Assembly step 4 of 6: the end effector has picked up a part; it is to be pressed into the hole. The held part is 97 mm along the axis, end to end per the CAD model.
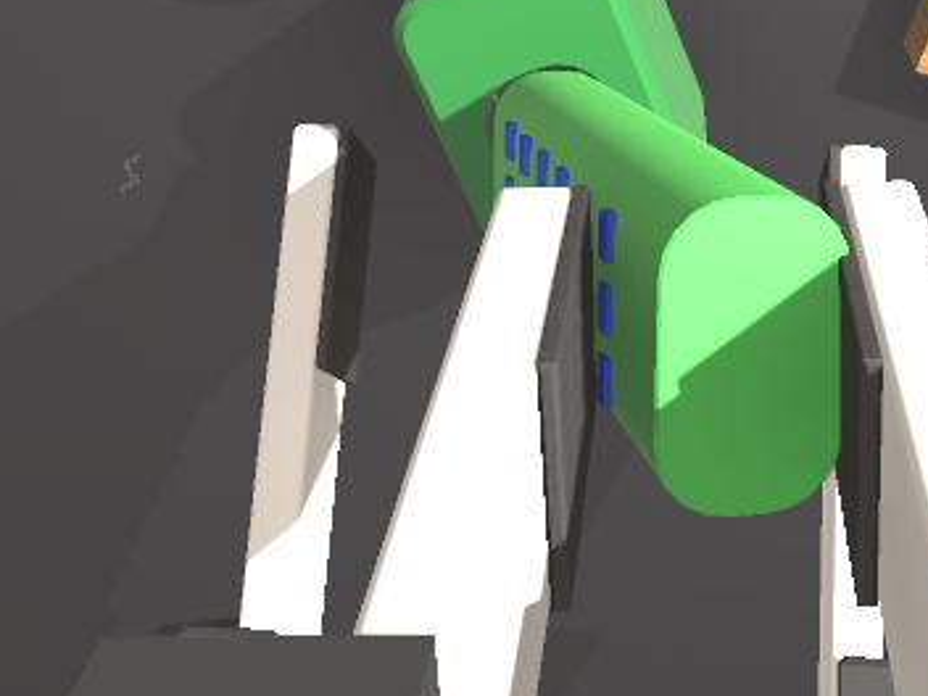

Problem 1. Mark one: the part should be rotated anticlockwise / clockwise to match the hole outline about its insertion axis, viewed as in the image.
anticlockwise
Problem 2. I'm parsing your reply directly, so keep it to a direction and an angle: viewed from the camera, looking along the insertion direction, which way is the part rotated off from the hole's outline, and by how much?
clockwise 24.0°
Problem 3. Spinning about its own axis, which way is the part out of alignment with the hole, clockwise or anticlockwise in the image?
It's out clockwise.
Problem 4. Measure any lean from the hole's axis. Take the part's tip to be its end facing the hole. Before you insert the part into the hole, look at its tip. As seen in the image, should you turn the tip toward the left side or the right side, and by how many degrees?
The right side, 12.4 degrees
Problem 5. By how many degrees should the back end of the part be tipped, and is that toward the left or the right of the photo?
12.4°, toward the left.
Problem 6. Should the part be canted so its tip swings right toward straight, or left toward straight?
Right
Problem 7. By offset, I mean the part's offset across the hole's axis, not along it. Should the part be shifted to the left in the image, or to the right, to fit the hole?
It should be shifted to the right.
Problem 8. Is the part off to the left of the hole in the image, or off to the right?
It's off to the left.
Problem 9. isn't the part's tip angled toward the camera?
no
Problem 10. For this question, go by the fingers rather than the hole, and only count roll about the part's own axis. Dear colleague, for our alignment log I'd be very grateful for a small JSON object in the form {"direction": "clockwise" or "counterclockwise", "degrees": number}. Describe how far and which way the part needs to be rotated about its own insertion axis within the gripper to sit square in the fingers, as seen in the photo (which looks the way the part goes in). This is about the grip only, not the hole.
{"direction": "counterclockwise", "degrees": 2.8}
